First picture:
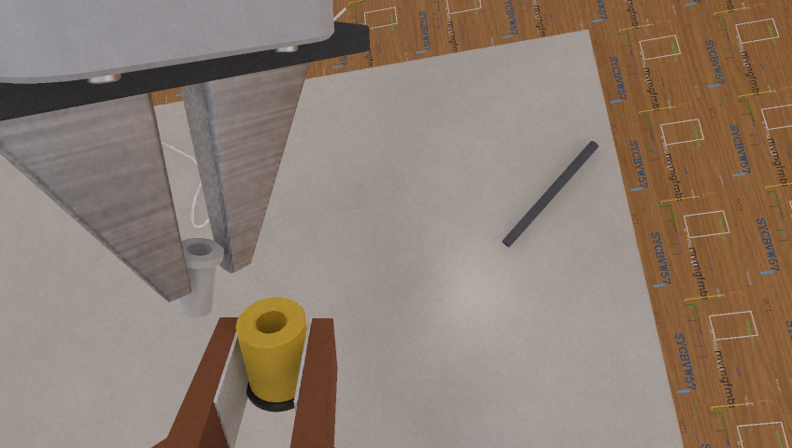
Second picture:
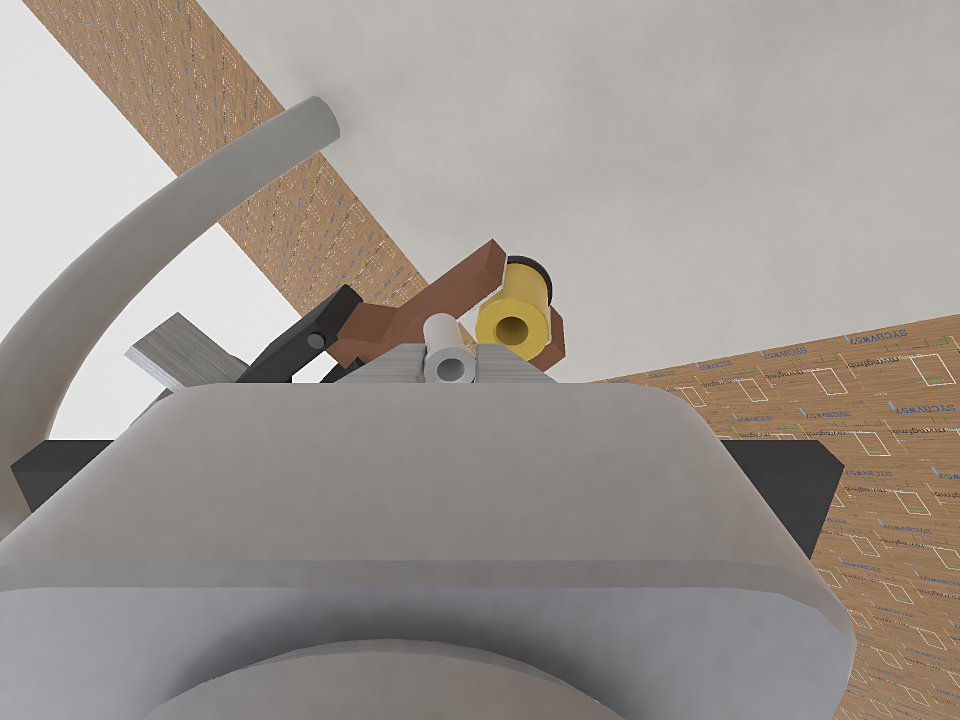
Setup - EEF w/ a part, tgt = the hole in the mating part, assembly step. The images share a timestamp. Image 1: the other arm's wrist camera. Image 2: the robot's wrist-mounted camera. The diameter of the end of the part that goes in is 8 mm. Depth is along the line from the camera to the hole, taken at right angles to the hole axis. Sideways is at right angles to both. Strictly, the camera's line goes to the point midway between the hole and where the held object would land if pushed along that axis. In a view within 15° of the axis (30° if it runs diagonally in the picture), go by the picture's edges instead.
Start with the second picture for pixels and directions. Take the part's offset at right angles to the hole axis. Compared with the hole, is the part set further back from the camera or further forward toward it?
Further forward
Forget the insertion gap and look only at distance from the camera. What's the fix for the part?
Move it away from the camera.
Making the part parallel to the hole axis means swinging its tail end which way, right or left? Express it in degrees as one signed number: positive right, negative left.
-16.1
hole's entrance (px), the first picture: [271, 320]
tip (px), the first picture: [195, 307]
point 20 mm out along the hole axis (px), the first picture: [260, 264]
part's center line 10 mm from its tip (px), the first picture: [198, 273]
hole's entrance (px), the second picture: [511, 332]
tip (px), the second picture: [440, 328]
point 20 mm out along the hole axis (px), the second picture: [508, 376]
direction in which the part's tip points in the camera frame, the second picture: [-0.18, -0.54, 0.82]
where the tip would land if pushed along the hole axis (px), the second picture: [448, 305]
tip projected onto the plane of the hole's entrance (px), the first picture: [205, 340]
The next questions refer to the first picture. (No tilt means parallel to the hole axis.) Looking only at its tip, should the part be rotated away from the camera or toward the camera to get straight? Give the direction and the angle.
Away from the camera, 4.9°
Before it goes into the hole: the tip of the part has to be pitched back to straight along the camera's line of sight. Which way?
Away from the lens
